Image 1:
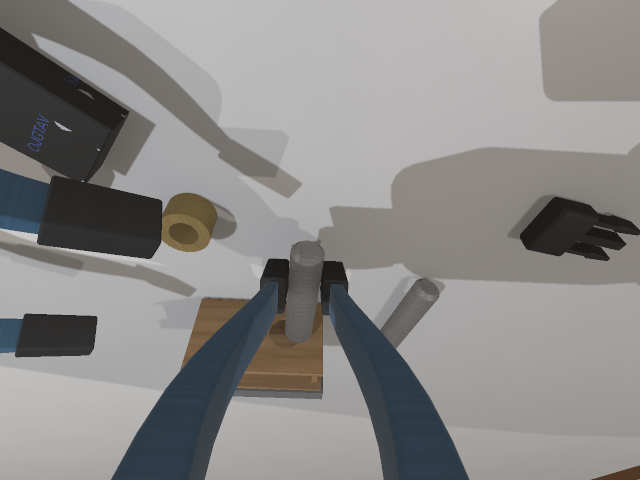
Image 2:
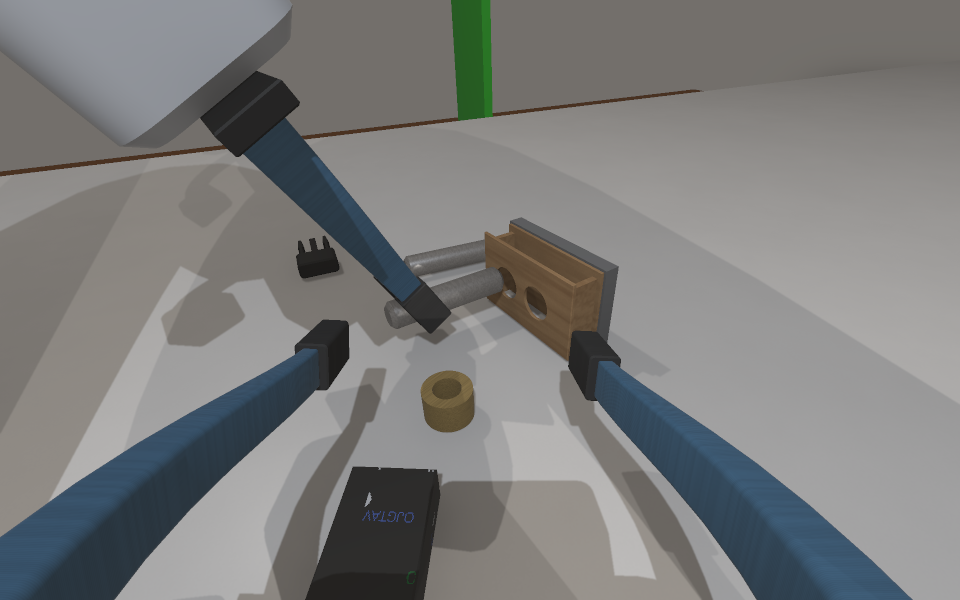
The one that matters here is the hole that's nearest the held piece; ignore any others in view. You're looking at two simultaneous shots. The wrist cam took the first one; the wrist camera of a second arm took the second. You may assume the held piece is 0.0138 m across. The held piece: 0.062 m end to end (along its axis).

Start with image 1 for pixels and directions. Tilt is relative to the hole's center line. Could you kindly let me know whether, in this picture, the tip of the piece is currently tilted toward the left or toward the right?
The tip is tilted toward the left.
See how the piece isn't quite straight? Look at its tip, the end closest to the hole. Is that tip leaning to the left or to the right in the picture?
Left
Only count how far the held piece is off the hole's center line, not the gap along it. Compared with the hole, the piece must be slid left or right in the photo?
Left
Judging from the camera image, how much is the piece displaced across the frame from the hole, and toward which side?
6 mm toward the right
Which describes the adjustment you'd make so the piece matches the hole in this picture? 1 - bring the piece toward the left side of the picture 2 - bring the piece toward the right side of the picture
1
